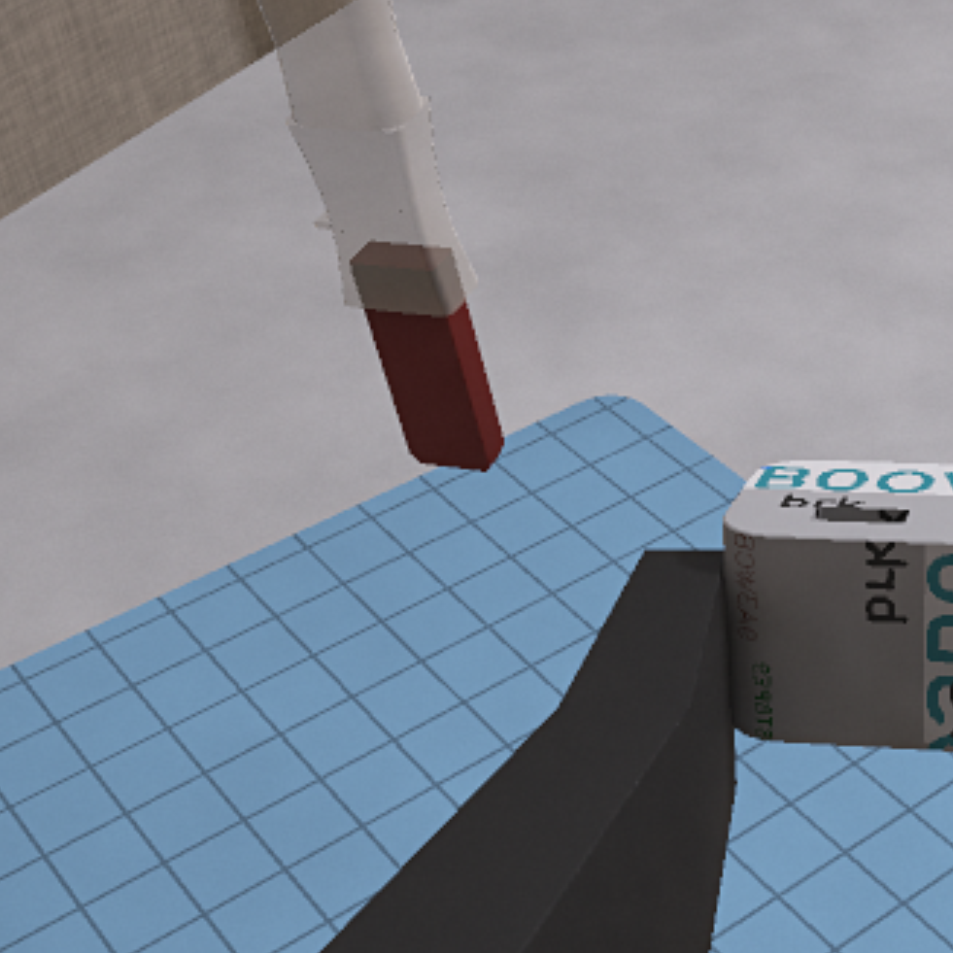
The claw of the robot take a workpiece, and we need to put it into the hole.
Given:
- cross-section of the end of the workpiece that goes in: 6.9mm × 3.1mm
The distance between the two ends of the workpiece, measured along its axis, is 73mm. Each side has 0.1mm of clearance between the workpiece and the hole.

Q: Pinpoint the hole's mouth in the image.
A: (860, 514)

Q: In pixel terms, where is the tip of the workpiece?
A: (460, 457)

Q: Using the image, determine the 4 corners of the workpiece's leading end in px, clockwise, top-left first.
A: (434, 443), (501, 451), (486, 472), (418, 463)

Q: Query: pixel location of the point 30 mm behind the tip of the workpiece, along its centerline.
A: (351, 89)

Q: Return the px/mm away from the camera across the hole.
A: 4.5

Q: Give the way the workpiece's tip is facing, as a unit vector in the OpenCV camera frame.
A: [0.09, 0.73, 0.68]

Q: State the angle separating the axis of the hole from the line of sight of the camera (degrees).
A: 71°

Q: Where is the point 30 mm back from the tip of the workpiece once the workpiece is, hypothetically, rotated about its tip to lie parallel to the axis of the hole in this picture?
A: (418, 46)

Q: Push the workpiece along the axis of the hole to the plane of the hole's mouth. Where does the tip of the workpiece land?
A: (464, 495)

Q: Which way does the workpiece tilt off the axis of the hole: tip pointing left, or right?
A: right

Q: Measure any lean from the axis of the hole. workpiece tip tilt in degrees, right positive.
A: 7

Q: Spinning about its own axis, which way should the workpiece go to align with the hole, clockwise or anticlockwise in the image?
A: It should go anticlockwise.

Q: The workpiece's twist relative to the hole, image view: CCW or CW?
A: CW

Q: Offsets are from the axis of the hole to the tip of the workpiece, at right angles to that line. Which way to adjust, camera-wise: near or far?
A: Near.

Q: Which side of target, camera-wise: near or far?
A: Far.

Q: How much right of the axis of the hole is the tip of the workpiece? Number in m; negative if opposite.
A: -0.030

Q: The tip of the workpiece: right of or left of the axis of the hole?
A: left

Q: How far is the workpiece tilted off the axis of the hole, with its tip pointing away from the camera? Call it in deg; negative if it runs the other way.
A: 19

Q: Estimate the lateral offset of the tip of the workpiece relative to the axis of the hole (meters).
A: 0.031 m
